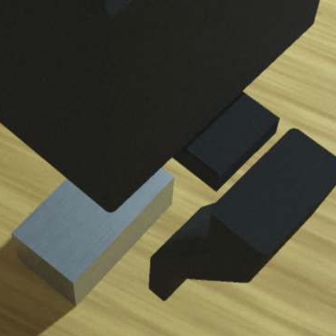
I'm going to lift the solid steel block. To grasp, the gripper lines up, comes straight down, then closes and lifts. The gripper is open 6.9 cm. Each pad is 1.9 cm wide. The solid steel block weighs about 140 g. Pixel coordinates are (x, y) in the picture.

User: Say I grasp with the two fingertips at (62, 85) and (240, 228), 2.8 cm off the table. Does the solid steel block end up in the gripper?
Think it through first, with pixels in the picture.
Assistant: Way in: clear.
Between the pads: nothing. They close 1.1 cm short of it.
Answer: No
